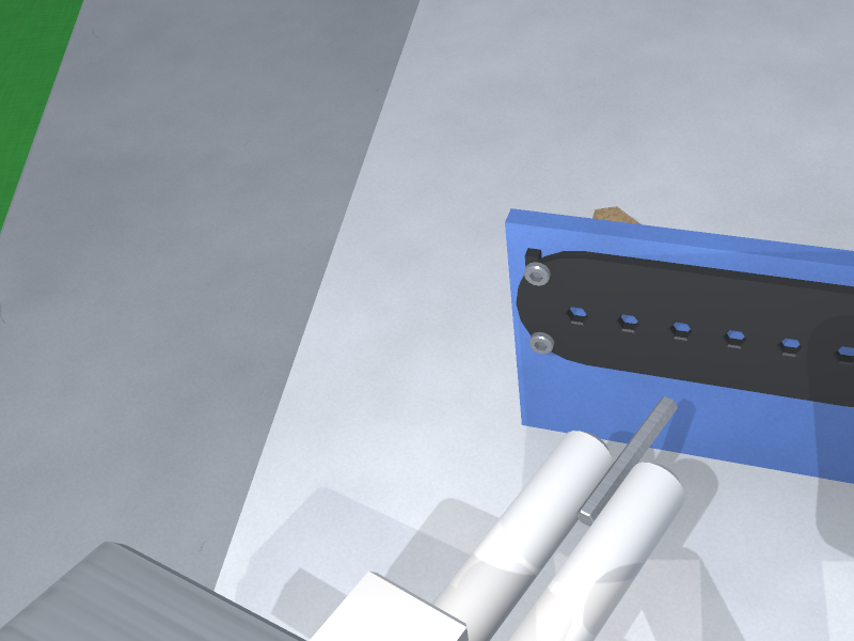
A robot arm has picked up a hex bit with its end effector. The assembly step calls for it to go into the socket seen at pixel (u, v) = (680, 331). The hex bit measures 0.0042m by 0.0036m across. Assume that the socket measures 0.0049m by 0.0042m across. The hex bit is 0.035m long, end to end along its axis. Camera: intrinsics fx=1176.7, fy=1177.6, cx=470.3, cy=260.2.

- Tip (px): [669, 403]
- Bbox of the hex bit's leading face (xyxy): [660, 395, 677, 410]
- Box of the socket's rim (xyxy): [670, 323, 691, 339]
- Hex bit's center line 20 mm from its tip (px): [622, 466]
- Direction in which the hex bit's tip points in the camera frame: [0.57, -0.56, 0.60]
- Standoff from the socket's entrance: 12 mm
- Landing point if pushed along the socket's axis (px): [679, 363]
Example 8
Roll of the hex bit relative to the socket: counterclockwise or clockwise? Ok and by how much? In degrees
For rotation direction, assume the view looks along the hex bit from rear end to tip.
0.7° clockwise
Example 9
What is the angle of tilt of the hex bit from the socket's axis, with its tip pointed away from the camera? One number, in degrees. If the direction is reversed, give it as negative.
-2.1
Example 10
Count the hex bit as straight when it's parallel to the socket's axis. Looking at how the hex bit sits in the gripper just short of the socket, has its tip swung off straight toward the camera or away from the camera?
Its tip has swung 2.1° toward the camera.
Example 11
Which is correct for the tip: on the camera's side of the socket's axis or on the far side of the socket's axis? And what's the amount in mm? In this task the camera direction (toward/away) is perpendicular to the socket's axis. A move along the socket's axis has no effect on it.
9 mm to the far side
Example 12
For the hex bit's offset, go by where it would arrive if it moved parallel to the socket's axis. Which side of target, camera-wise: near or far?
Far.
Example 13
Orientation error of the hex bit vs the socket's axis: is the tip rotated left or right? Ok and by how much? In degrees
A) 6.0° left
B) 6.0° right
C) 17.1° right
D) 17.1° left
C
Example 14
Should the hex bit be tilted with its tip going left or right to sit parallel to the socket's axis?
Left
